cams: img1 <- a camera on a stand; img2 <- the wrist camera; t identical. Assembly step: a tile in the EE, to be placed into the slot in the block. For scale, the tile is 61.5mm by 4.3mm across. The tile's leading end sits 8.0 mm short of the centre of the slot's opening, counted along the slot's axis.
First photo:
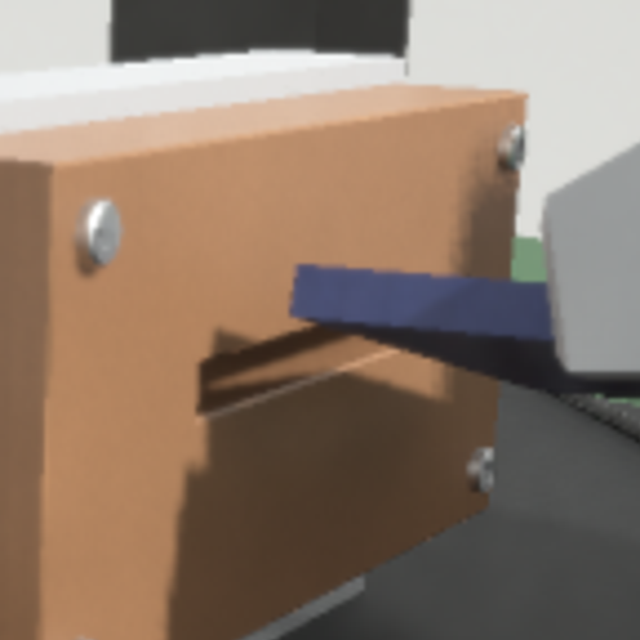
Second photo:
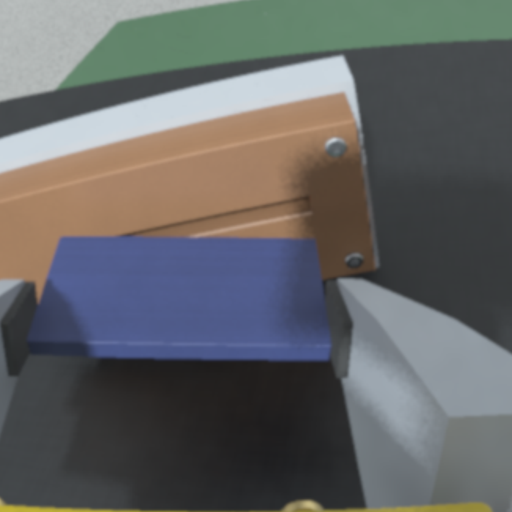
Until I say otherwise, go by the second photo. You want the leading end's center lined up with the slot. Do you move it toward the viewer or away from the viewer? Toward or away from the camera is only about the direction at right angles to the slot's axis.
away

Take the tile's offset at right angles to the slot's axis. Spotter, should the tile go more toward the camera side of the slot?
No

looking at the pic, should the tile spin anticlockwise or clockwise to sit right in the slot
anticlockwise

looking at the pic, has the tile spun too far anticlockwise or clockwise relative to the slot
clockwise

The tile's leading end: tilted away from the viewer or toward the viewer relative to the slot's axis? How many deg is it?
away, 1 degree
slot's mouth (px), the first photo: (346, 342)
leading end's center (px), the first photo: (426, 334)
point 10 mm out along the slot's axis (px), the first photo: (444, 354)
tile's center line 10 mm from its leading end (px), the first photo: (527, 343)
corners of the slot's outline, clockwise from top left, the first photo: (200, 364), (466, 280), (462, 325), (198, 419)
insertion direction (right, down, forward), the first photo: [-0.85, -0.20, 0.48]
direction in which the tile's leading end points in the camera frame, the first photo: [-0.84, -0.18, 0.50]
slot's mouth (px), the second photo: (189, 229)
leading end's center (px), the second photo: (186, 243)
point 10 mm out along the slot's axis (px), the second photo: (187, 254)
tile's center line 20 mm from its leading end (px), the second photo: (181, 298)
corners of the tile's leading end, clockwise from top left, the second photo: (60, 236), (315, 238), (313, 252), (62, 250)
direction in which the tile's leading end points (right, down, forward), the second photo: [0.02, -0.66, 0.75]
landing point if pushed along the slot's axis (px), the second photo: (187, 224)
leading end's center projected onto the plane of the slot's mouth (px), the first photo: (348, 324)
